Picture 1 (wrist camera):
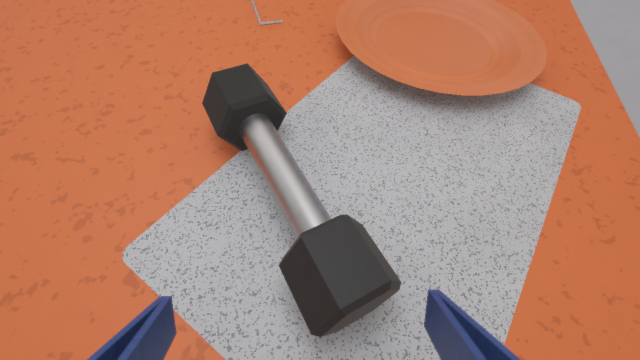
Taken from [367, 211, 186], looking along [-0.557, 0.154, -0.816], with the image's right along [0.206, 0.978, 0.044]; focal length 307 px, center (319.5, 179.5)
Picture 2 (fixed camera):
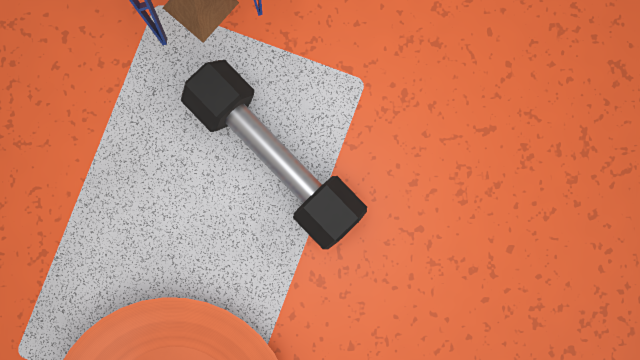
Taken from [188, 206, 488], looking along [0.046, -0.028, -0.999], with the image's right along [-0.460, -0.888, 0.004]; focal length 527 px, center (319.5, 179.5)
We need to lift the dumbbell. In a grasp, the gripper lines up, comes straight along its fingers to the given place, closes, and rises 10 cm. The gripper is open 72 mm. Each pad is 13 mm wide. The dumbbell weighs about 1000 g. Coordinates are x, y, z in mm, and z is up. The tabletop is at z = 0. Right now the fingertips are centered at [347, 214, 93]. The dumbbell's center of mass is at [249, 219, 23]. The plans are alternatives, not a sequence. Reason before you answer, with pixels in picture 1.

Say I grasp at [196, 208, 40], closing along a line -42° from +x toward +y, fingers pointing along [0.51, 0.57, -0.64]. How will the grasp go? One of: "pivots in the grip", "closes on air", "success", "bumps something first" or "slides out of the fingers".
Open fingertips: [222, 135] and [285, 76]
Their height above the table: 40 mm
Way in: clear.
The fingers overlap it by 18 mm from their tips.
They meet a corner or a slope.
That's too steep for friction to hold.
Answer: slides out of the fingers

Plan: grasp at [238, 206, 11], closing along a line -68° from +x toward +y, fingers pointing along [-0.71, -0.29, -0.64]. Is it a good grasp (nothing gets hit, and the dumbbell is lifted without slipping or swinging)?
Open fingertips: [214, 200] and [307, 155]
Their height above the table: 11 mm
Way in: clear.
The fingers overlap it by 45 mm from their tips.
Width at the pads: 24 mm
Once gripped, the pads press on it head-on.
Weight: about 1000 g
Center of mass: [283, 176]
The pads can hold that.
Answer: Yes.

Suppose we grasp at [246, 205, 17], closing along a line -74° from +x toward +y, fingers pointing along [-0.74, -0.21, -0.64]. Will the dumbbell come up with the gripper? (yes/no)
Open fingertips: [208, 202] and [310, 162]
Their height above the table: 17 mm
Way in: clear.
The fingers overlap it by 35 mm from their tips.
Width at the pads: 23 mm
Once gripped, the pads press on it head-on.
Weight: about 1000 g
Center of mass: [283, 176]
The pads can hold that.
Answer: yes
